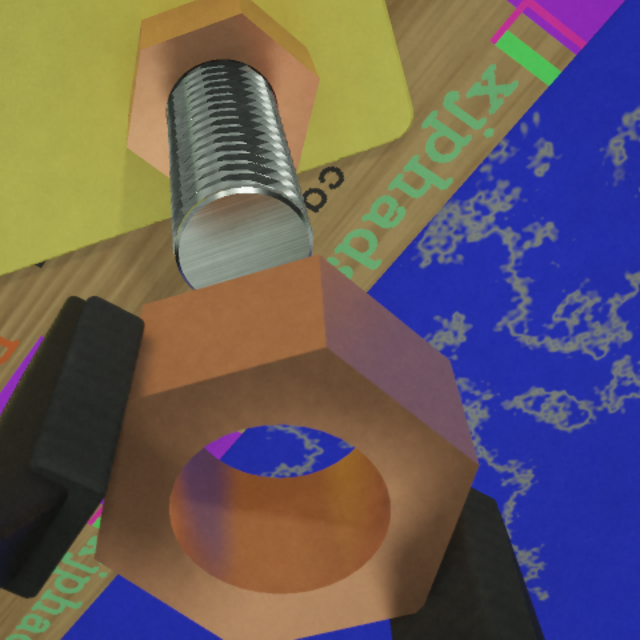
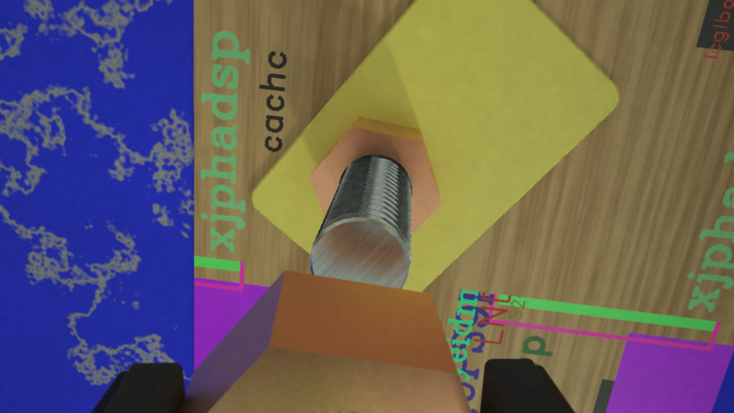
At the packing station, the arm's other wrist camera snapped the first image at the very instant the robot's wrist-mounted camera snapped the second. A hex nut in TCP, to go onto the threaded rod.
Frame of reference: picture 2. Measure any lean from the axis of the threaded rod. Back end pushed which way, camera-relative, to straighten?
Away from the camera.

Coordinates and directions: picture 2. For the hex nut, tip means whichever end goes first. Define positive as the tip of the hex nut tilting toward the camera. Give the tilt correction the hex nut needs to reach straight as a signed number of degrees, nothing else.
2

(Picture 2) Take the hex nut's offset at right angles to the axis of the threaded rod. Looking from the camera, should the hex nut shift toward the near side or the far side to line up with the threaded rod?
Near side

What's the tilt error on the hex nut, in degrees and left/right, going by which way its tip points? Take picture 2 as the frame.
7° left

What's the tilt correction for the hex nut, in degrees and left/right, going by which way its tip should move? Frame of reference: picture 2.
7° right

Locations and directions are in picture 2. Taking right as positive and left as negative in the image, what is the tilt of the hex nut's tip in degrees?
-7°
